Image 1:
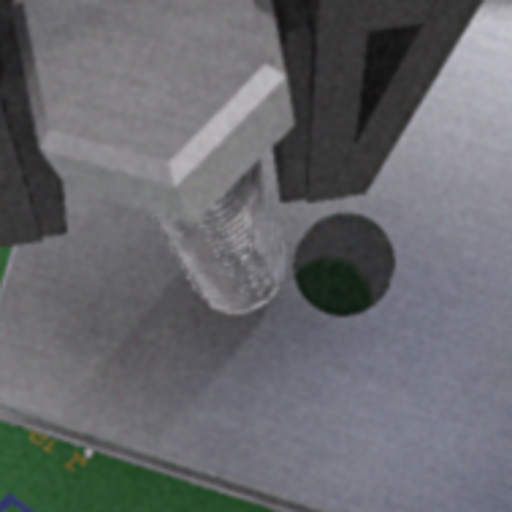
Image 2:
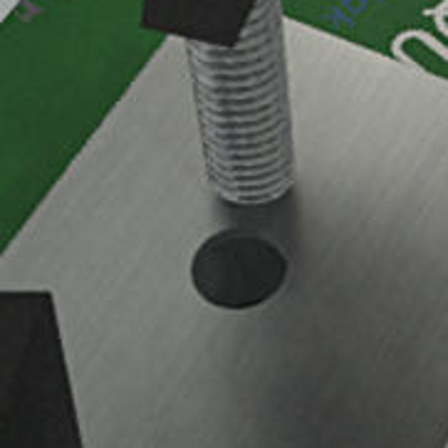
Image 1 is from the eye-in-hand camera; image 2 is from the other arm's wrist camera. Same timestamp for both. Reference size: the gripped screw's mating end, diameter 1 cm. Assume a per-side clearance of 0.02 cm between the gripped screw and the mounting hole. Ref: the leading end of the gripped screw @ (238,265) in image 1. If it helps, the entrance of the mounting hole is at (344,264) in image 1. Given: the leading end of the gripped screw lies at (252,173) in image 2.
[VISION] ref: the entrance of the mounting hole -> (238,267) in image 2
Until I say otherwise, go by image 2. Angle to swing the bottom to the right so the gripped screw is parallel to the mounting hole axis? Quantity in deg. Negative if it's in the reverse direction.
4
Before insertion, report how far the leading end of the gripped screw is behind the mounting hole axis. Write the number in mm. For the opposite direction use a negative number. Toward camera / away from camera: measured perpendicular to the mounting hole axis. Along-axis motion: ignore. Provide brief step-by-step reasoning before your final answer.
Image 2: bottom at (252,173), mounting hole at (238,267)
Image 1: bottom at (238,265), mounting hole at (344,264)
Let g be the gap along the axis, d the offset away from image 2's camera, and s the offset to the right in image 2
s ≈ 4.0 mm
In image 2 it looks 9.7 mm out along the axis: 0.53 g + 0.85 d - 0.02 s = 9.7
In image 1 it looks -4.1 mm out along the axis: 0.27 g - 0.71 d + 0.64 s = -4.1
Solving: g = 2.1 mm, d = 10.2 mm
=> 10.2
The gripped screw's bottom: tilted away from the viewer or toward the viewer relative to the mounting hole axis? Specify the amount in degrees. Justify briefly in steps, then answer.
Bottom at (252,173)
10 mm back along its center line: (243,107)
If it were straight, that would be at (239,118)
The difference has a component of 9.5 px away from the viewer
At about 7.66 px/mm, that's 9.5 / 7.66 = 1.2 mm
Its back end leans asin(1.2 / 10) = 7° that way, so its bottom points toward the viewer
=> toward, 7°
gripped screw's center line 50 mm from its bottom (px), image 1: (145,39)
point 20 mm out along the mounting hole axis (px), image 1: (371,203)
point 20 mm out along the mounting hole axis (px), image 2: (208,159)
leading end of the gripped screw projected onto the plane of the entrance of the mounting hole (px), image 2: (254,184)
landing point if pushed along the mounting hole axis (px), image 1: (237,271)
